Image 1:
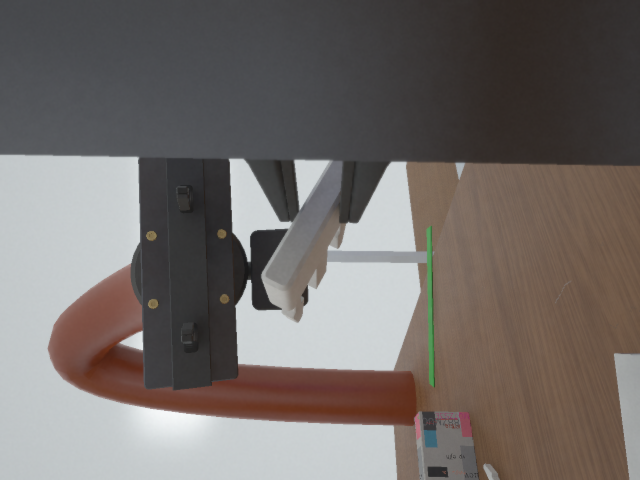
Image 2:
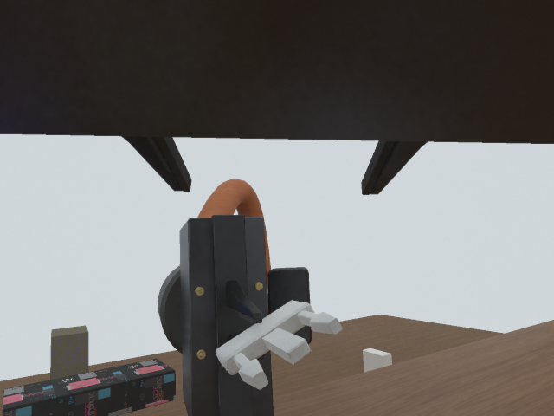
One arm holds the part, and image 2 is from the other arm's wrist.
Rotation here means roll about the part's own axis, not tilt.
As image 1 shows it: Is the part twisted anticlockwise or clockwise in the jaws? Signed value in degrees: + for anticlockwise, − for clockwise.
-26

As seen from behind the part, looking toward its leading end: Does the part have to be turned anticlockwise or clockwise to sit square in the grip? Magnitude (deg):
anticlockwise, 26 degrees

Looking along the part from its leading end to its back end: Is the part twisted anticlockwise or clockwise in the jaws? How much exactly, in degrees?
anticlockwise, 26 degrees

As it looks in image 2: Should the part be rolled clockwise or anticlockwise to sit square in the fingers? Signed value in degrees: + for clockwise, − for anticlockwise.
+26
